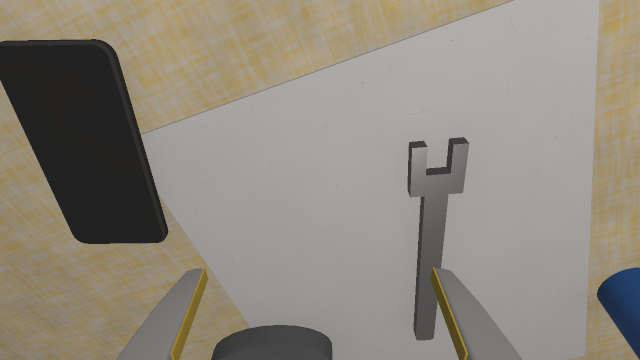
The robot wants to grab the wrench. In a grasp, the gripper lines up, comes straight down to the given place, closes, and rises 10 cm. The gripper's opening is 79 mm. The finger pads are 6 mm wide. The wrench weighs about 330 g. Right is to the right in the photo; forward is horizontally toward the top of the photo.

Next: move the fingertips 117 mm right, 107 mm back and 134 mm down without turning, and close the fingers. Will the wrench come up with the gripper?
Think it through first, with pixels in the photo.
Open fingertips: (412, 248) and (506, 248)
Their height above the table: 4 mm
Way in: clear.
The fingers overlap it by 6 mm from their tips.
Width at the pads: 17 mm
Once gripped, the pads press on it about 5° from head-on.
Weight: about 330 g
Center of mass: (430, 247), 2 mm horizontally from the middle of where it's gripped
The pads can hold that.
Answer: Yes.

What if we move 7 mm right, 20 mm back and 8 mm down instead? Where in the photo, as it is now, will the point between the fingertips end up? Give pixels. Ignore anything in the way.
(337, 295)

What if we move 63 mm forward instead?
(318, 97)

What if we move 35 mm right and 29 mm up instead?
(443, 349)

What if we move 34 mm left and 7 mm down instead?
(226, 260)

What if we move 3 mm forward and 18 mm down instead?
(319, 233)

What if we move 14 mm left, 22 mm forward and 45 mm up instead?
(254, 353)

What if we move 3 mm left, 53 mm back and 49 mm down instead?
(314, 278)

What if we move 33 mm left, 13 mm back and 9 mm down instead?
(233, 282)
